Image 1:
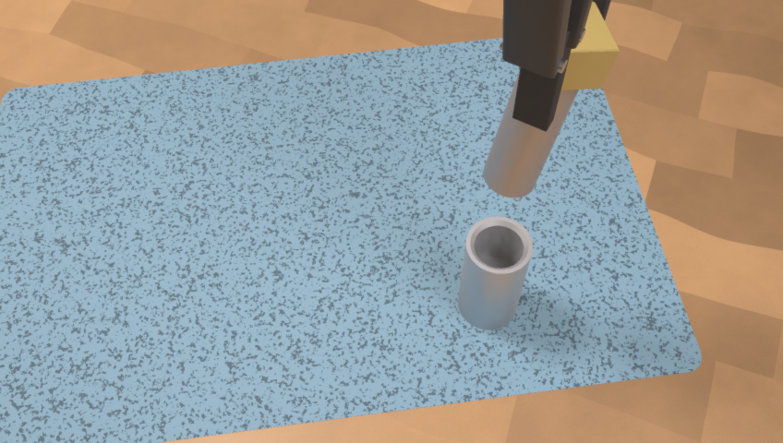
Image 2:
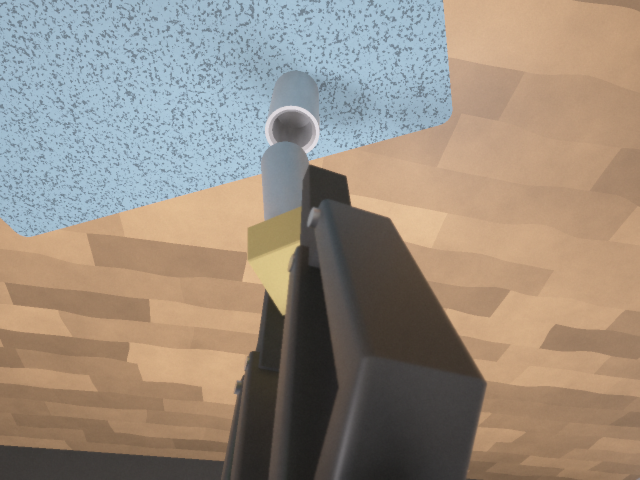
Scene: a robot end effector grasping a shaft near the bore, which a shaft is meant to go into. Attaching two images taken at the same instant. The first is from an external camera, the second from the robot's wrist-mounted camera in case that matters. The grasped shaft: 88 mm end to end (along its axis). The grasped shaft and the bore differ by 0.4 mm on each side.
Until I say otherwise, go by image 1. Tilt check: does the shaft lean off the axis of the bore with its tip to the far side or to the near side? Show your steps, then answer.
Tip at (508, 179)
30 mm back along its center line: (526, 134)
If it were straight, that would be at (516, 136)
The difference has a component of 5.1 px to the far side
At about 1.88 px/mm, that's 5.1 / 1.88 = 2.7 mm
Its tail end leans asin(2.7 / 30) = 5° that way, so its tip points to the near side
Answer: Near side

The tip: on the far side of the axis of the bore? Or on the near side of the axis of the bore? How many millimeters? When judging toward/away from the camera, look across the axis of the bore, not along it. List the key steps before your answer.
Image 1: tip at (508, 179), bore at (499, 244)
Image 2: tip at (284, 162), bore at (292, 132)
Let g be the gap along the axis, d the offset away from image 1's camera, and s the offset to the right in image 1
s ≈ -2.0 mm
In image 1 it looks 29.0 mm out along the axis: 0.53 g + 0.85 d = 29.0
In image 2 it looks 15.1 mm out along the axis: 0.43 g - 0.9 d - 0.05 s = 15.1
Solving: g = 46.1 mm, d = 5.4 mm
Answer: 5.4 mm to the far side

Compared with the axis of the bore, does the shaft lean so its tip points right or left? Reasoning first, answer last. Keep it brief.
Tip at (508, 179)
30 mm back along its center line: (526, 134)
If it were straight, that would be at (516, 136)
The difference has a component of 9.6 px right
At about 2.45 px/mm, that's 9.6 / 2.45 = 3.9 mm
Its tail end leans asin(3.9 / 30) = 7° that way, so its tip points left
Answer: Left
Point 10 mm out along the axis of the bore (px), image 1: (501, 233)
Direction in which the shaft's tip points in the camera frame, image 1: [-0.14, 0.58, 0.80]
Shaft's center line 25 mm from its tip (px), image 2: (288, 185)
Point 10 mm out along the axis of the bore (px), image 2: (291, 139)
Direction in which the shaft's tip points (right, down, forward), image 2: [-0.15, -0.57, 0.81]
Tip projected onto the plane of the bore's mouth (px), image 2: (289, 123)
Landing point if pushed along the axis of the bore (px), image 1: (497, 234)
